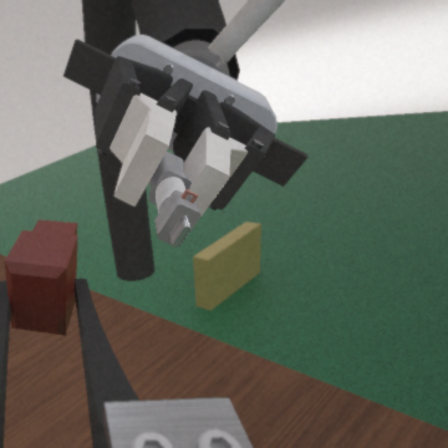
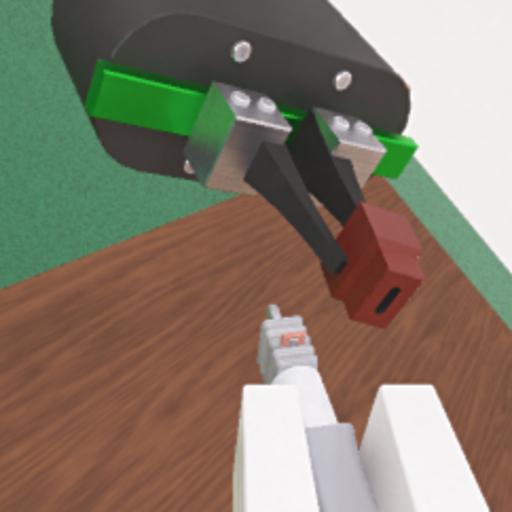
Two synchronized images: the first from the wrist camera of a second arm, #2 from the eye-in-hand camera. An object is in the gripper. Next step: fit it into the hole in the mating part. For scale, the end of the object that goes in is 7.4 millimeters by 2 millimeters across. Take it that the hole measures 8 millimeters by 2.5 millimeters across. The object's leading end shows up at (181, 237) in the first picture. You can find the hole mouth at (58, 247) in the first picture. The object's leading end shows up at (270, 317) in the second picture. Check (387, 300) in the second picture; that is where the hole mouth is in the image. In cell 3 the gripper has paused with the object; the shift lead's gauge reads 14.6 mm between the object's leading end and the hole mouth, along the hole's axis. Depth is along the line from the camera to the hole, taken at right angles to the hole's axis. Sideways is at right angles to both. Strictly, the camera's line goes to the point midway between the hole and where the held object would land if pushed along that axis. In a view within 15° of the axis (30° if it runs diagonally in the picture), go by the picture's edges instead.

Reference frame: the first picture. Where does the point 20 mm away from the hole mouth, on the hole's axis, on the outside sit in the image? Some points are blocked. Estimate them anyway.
(72, 213)

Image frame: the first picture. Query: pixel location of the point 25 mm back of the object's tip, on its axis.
(171, 199)

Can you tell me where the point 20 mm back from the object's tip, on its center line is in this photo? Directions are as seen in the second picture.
(298, 395)

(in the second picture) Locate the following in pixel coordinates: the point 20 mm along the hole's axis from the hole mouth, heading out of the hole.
(414, 365)

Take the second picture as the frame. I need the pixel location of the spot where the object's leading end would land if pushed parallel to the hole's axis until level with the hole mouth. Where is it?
(258, 271)

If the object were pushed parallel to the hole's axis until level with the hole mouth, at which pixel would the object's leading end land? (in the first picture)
(183, 266)

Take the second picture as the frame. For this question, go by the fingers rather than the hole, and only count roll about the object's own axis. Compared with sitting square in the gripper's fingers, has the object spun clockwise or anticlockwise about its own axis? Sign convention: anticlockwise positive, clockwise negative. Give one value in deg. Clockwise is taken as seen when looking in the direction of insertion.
0.9

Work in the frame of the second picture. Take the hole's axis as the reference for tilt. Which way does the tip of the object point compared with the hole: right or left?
Left

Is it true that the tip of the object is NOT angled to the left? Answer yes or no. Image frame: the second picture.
no

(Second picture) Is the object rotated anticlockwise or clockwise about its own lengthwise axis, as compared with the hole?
Anticlockwise

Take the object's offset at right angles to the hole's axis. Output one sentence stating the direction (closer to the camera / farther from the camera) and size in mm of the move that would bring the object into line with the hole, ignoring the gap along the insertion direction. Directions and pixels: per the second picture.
Move it 21.2 mm farther from the camera.

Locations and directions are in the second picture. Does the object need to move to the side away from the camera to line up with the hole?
Yes

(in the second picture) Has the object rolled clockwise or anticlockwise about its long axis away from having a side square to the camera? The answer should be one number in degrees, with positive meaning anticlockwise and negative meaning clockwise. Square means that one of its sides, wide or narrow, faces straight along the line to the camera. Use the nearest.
-19.9

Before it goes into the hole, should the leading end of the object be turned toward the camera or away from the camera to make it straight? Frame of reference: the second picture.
away

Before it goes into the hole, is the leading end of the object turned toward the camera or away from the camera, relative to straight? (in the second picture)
toward
